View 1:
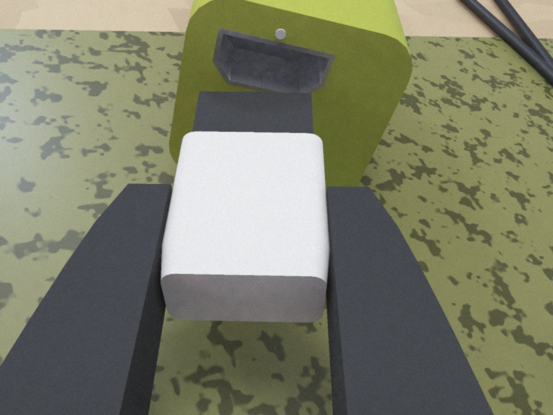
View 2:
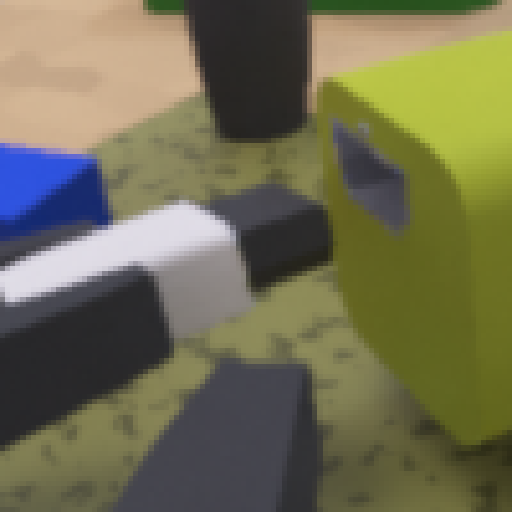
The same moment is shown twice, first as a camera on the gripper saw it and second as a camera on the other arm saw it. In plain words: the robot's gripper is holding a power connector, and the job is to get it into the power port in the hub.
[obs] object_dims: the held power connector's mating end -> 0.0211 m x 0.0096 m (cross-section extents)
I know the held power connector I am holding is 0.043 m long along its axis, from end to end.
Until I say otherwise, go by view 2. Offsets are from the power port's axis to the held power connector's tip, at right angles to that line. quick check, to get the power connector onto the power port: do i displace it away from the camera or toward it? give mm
toward the camera, 4 mm

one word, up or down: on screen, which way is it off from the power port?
down

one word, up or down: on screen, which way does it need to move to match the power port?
up
